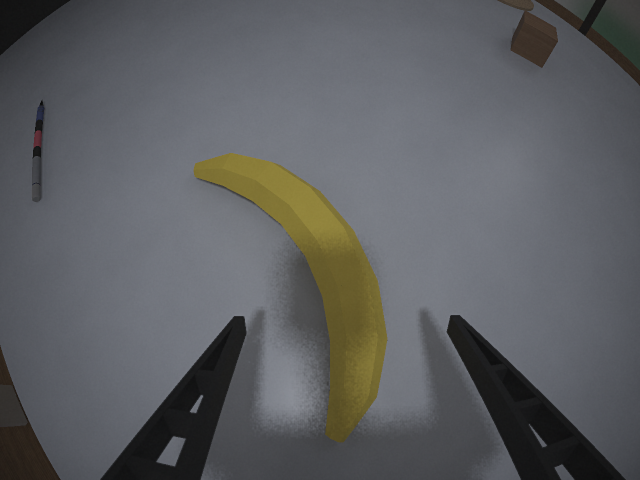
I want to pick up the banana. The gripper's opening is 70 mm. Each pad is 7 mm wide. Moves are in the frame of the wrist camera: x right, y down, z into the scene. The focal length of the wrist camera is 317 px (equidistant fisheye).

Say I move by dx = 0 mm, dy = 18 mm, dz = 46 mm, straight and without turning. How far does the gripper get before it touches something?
About 45 mm

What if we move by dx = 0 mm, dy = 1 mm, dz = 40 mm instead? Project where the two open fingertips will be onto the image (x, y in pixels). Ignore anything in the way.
(265, 304) and (416, 304)

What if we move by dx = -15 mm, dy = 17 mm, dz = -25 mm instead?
(180, 399) and (426, 405)

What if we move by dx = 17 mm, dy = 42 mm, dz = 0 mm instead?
(298, 432) and (475, 419)

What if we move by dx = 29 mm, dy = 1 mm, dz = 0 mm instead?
(330, 330) and (513, 320)
